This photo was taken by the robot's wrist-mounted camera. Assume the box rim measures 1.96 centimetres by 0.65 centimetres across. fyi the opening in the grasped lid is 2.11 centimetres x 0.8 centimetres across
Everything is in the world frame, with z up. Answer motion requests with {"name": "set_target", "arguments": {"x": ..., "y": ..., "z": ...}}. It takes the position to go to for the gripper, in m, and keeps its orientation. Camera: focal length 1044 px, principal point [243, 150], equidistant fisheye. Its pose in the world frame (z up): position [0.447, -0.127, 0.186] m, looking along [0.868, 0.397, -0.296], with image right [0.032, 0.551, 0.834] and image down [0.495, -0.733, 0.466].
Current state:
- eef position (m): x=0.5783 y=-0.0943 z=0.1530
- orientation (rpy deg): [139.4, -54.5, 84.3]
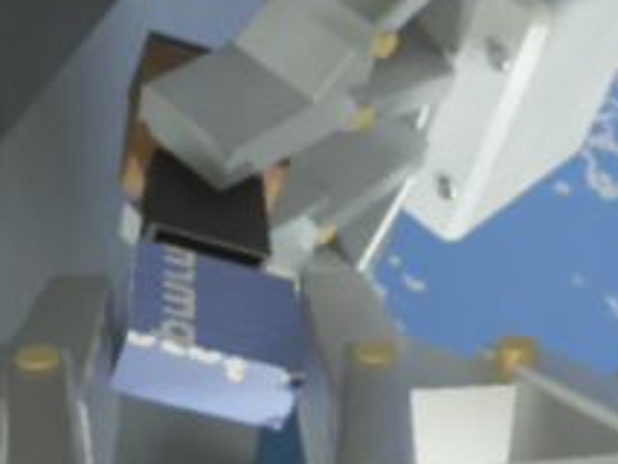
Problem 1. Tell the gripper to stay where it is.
{"name": "set_target", "arguments": {"x": 0.5783, "y": -0.0943, "z": 0.1530}}

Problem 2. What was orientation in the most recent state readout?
[139.4, -54.5, 84.3]

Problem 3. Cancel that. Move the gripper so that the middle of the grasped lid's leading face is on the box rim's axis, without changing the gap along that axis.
{"name": "set_target", "arguments": {"x": 0.5818, "y": -0.0961, "z": 0.1541}}
